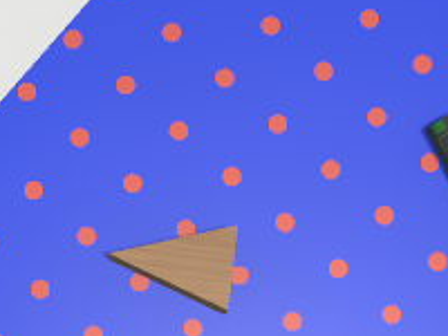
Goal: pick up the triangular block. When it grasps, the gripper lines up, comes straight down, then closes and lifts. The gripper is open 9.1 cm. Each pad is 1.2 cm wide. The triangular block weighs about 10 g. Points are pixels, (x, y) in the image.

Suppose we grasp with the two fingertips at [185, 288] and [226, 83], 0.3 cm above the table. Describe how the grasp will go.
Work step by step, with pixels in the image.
Way in: a finger hits the triangular block at [196, 295].
Answer: A finger hits the triangular block on the way in.
